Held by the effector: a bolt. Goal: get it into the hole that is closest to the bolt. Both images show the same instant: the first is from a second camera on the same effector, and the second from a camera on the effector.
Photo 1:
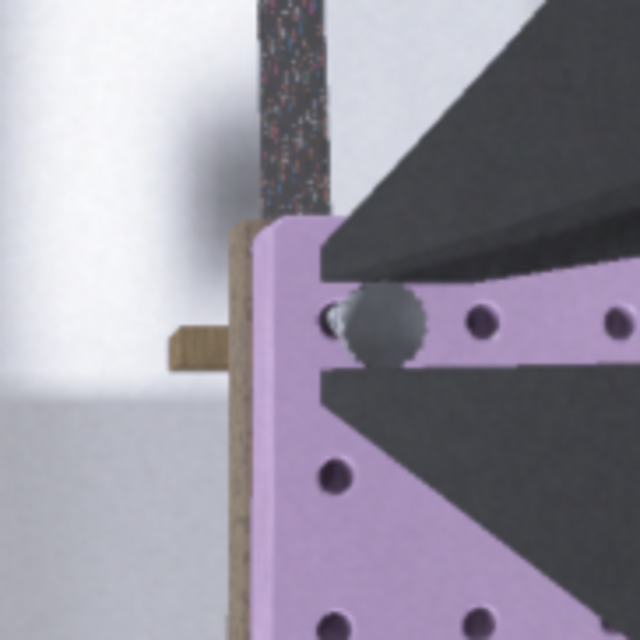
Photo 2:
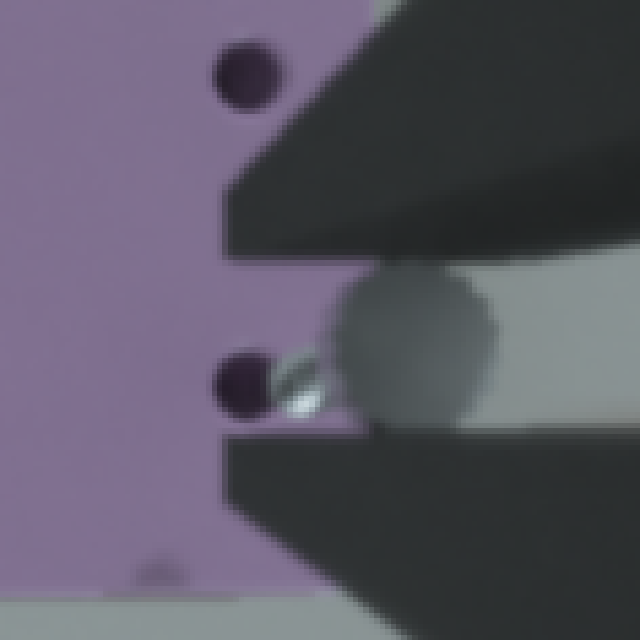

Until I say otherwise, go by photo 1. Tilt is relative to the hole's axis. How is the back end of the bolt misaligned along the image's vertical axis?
Tilted down
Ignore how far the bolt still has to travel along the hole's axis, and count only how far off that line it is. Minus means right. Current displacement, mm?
0.8 mm
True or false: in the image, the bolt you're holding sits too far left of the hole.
True
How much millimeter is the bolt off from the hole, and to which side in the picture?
0.8 mm to the left
